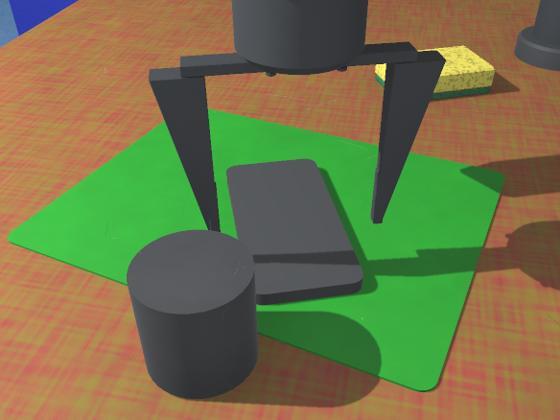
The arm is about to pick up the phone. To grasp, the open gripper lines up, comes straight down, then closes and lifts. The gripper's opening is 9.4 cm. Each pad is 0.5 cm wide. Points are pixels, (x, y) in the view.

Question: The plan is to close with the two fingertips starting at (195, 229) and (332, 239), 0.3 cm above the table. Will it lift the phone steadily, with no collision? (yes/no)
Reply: no
